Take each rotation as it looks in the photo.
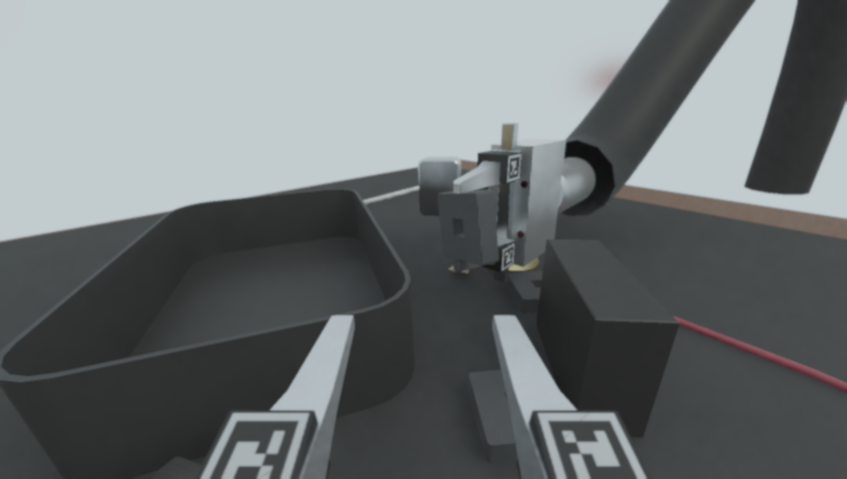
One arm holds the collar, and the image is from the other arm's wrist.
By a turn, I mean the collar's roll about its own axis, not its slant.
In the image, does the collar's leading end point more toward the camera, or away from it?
toward
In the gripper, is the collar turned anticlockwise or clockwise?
anticlockwise
